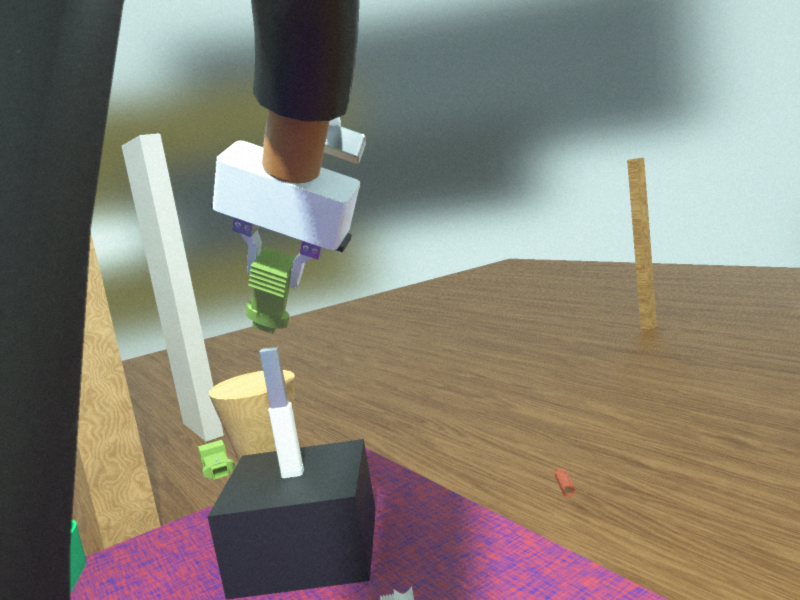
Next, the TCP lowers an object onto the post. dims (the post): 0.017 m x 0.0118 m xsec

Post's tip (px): (268, 349)
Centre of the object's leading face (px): (265, 325)
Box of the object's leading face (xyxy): [251, 317, 279, 334]
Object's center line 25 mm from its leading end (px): (268, 305)
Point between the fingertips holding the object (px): (273, 277)
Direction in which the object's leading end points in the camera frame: [-0.24, 0.78, 0.58]
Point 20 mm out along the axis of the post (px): (265, 329)
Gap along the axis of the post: 24.1 mm
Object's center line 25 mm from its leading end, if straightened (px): (260, 300)
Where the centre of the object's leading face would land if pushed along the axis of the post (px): (270, 350)
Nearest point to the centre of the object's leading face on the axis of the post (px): (264, 325)
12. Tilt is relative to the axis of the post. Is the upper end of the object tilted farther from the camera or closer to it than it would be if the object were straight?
closer
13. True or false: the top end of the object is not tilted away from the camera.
True
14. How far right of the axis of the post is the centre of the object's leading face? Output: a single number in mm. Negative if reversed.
1.0
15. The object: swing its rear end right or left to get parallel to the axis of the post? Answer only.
Left
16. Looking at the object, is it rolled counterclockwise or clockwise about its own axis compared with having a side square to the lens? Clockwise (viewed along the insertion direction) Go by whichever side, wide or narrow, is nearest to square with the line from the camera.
Clockwise
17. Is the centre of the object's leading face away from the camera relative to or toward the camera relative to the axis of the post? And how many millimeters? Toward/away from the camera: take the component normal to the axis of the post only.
Can't tell exactly from this view: somewhere between 11.0 mm toward and 7.0 mm away. A closer look or another angle would help.
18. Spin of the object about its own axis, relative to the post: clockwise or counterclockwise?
Clockwise
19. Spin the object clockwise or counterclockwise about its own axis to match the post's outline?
Counterclockwise
